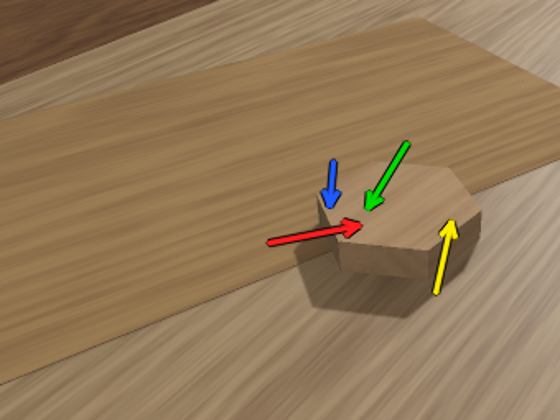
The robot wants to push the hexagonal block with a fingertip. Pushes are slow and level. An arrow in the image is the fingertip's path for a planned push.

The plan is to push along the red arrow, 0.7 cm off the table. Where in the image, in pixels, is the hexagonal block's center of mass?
(398, 216)

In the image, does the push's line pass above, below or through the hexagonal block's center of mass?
Through it

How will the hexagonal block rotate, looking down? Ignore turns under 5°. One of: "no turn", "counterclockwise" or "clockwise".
no turn
